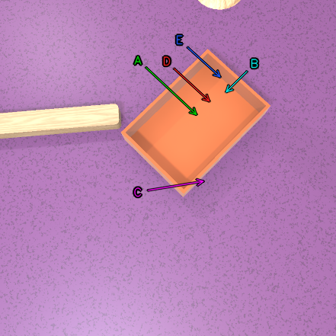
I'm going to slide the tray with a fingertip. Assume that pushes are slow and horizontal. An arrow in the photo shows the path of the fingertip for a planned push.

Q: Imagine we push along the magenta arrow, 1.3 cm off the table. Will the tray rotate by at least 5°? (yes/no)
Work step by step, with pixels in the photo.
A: The push goes from (147, 190) to (203, 181).
In the photo, it goes mostly right.
The center of mass is at (195, 124).
The push's line passes below the center of mass.
Pushing right, below the center of mass, turns it counterclockwise.
Answer: yes
